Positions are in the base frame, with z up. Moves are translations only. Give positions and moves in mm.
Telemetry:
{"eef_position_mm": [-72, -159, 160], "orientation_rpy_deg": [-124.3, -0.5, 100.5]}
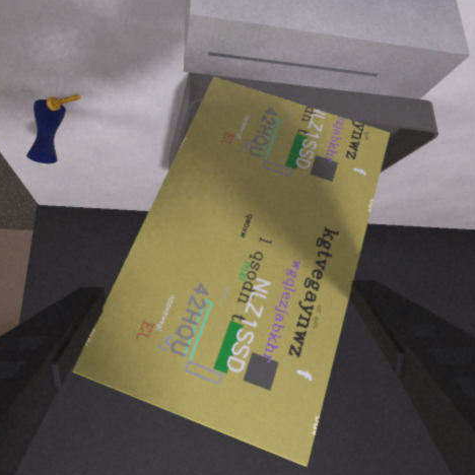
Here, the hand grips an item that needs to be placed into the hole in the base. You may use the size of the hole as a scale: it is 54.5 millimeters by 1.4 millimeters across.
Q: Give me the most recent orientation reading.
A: [-124.3, -0.5, 100.5]

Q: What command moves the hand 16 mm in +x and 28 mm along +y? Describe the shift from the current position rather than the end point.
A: [16, 28, 0]

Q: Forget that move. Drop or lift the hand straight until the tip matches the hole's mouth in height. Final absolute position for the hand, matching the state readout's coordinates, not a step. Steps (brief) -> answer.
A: Now at [-72, -159, 160]
Move by [0, 0, -14]
x: -72 + 0 = -72
y: -159 + 0 = -159
z: 160 - 14 = 146
So: [-72, -159, 146]
